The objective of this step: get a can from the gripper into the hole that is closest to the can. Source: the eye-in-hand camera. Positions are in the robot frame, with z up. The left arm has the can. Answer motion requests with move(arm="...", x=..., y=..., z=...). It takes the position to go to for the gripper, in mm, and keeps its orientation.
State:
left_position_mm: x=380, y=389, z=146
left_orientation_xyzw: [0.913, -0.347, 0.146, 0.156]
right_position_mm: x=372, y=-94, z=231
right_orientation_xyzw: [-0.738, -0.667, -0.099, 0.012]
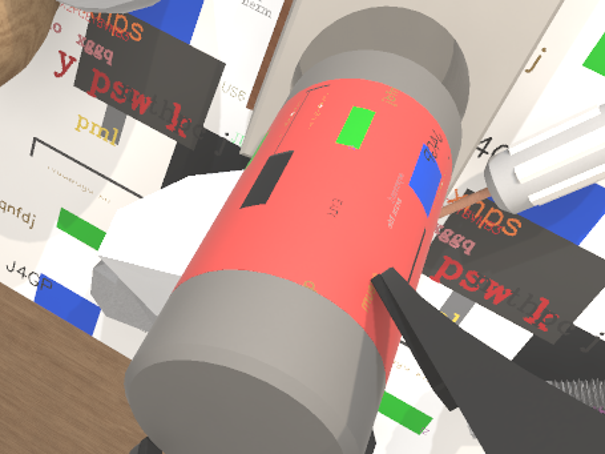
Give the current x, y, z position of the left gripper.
x=380, y=389, z=146

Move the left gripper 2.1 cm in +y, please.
move(arm="left", x=380, y=410, z=146)
